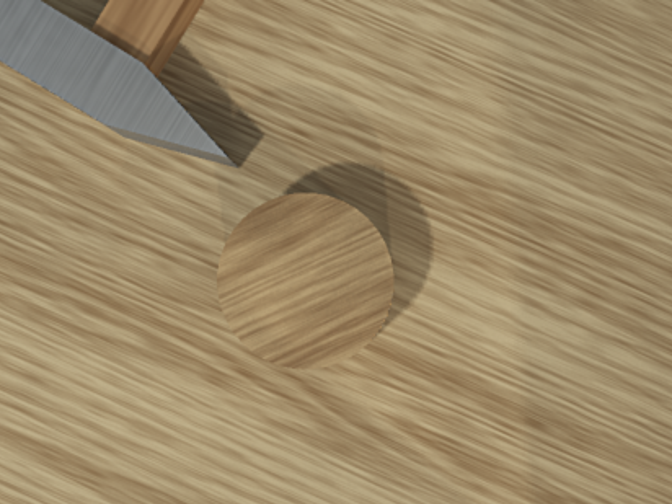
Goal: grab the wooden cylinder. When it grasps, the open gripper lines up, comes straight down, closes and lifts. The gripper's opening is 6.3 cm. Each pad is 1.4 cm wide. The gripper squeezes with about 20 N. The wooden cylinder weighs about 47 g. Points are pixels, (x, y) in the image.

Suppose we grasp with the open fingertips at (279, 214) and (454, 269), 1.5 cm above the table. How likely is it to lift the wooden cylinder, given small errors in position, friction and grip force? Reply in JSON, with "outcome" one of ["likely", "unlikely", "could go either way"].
{"outcome": "unlikely"}
